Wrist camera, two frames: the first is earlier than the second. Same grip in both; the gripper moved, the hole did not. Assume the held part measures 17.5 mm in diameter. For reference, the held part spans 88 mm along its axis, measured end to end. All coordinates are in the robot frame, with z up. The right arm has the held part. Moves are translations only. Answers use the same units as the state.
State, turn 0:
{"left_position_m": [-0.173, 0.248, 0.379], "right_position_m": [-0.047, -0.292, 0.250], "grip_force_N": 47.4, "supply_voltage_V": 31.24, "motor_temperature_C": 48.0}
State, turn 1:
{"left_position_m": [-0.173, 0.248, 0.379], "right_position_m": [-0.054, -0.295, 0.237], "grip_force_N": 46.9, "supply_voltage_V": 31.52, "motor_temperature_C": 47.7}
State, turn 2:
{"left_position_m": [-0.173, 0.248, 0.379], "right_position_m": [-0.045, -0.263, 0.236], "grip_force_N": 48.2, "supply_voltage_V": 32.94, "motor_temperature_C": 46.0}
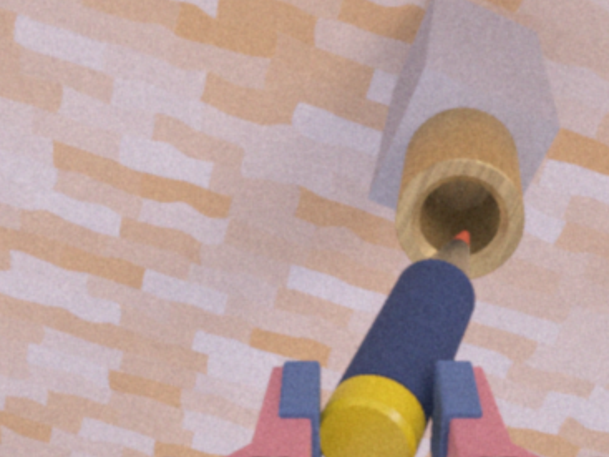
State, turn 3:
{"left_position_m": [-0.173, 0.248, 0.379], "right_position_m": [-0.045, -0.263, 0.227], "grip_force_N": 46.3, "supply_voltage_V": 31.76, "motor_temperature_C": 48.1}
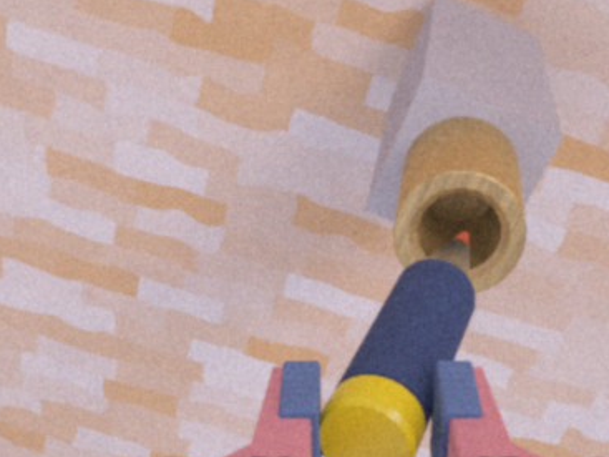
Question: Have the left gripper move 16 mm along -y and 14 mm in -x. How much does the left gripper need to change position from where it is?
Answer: [-0.014, -0.016, 0.000]

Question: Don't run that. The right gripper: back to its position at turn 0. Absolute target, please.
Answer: [-0.047, -0.292, 0.250]
